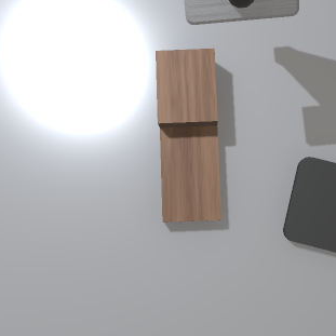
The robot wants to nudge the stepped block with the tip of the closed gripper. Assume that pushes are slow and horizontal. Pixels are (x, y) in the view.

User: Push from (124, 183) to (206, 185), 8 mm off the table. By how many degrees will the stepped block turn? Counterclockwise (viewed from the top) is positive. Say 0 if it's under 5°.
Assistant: 29
